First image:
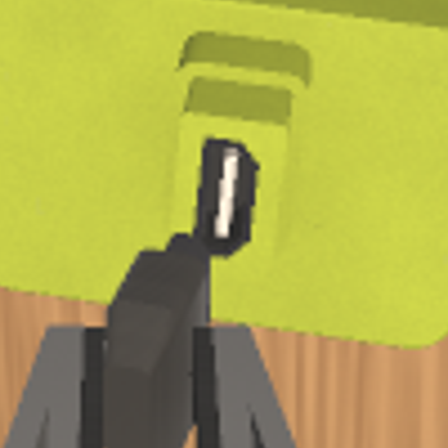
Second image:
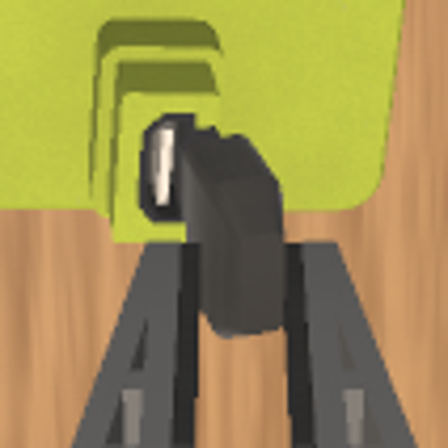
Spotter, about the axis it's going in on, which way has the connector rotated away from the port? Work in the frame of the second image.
Counterclockwise
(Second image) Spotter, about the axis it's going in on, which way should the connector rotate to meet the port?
Clockwise
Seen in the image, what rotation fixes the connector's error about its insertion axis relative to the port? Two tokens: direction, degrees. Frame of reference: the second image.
clockwise 5
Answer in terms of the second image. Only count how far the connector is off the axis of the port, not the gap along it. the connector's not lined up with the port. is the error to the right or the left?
to the right
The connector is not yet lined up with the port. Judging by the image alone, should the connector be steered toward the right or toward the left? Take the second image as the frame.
Toward the left
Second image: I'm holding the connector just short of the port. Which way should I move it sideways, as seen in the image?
Left.
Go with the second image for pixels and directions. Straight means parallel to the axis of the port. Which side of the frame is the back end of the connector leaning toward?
Right
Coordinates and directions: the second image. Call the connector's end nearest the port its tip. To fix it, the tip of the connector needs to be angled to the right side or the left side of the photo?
It needs to be angled to the right side.
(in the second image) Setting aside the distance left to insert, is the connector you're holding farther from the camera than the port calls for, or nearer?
Nearer
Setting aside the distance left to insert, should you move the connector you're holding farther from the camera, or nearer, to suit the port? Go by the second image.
Farther
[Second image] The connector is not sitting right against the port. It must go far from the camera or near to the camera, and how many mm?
Far from the camera, by 4.5 mm.
